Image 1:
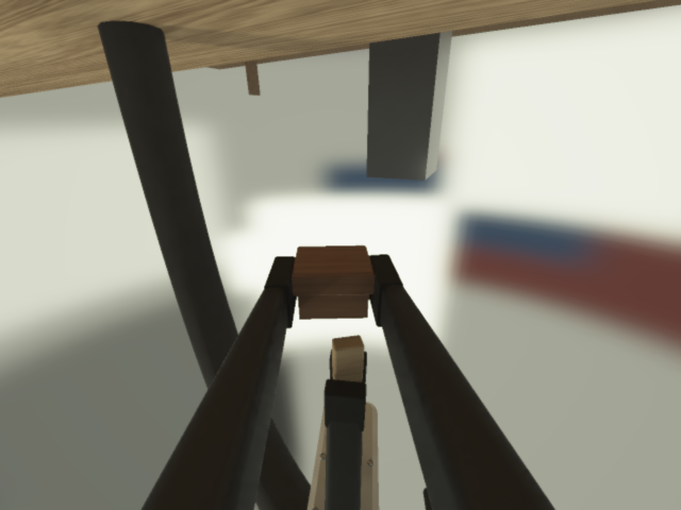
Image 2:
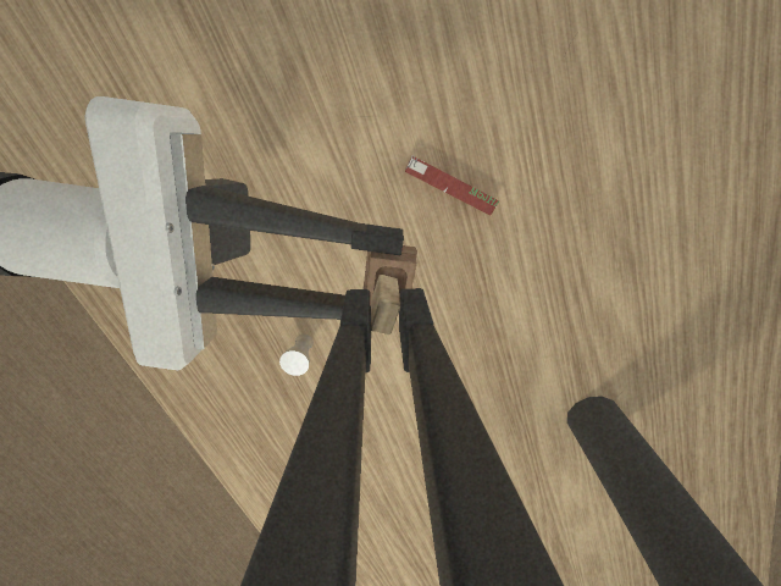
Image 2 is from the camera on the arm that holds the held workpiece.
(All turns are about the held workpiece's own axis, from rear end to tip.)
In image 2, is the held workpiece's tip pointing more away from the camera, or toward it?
away
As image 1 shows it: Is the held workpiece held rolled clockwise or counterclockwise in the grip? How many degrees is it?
17° counterclockwise
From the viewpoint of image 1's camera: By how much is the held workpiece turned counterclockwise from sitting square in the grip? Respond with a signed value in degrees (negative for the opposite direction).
17
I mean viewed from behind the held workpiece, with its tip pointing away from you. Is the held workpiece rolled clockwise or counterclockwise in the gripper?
clockwise
